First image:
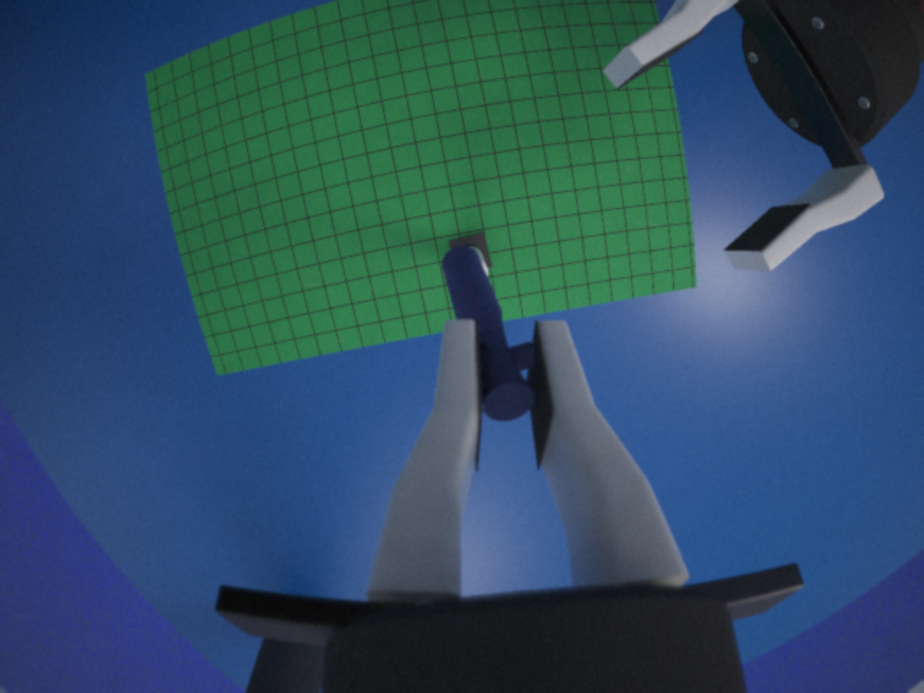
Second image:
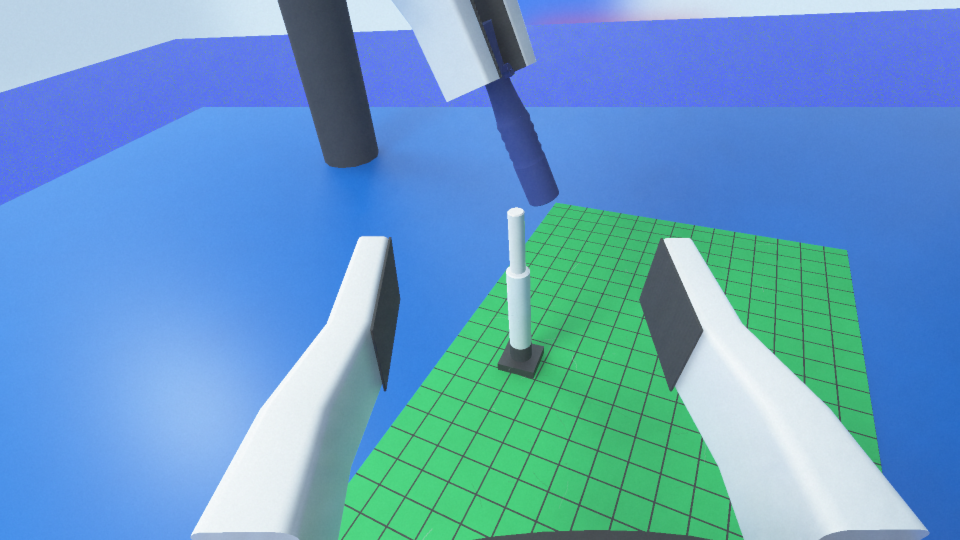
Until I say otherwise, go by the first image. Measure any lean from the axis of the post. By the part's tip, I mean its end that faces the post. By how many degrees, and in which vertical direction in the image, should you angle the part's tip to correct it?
18° down
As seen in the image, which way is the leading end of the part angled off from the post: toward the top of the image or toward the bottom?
top
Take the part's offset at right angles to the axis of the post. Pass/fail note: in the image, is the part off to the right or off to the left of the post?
Off to the left
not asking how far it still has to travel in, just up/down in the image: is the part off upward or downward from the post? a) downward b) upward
b
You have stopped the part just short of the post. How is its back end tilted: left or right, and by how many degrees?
Right, 8°
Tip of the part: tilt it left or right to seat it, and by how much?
Right by 8°
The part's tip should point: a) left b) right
b
